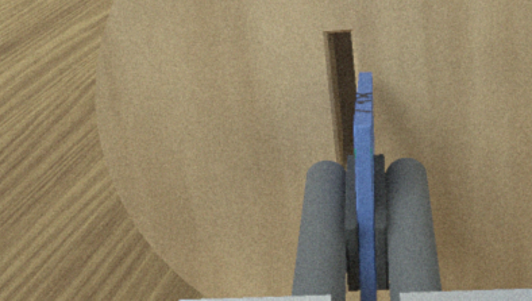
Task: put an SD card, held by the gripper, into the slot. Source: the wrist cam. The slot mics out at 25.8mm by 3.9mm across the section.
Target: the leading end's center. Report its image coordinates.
(368, 145)

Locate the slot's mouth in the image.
(346, 106)

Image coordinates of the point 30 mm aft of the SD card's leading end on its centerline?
(365, 215)

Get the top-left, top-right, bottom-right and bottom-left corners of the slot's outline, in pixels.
(326, 34), (351, 32), (364, 173), (341, 175)

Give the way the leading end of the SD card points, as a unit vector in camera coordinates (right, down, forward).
[0.01, -0.09, 1.00]

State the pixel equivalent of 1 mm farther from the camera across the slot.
5.5

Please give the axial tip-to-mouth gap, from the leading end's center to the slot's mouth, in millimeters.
5 mm

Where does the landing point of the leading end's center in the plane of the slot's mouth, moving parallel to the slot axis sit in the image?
(368, 130)

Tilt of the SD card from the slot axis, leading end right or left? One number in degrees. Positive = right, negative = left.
+1

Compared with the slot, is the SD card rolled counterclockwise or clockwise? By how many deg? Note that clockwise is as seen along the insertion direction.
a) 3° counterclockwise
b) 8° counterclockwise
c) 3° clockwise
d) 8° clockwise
c

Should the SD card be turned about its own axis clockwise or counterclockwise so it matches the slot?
counterclockwise

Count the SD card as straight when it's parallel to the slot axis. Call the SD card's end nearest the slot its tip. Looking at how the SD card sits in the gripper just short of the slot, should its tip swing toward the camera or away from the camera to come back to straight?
Its tip should swing 13° toward the camera.

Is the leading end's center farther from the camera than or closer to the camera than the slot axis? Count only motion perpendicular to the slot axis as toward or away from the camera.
farther

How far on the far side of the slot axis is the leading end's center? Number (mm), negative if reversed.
+4

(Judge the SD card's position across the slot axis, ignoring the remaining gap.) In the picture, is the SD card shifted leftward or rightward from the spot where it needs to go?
It's shifted rightward.

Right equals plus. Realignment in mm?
-4 mm
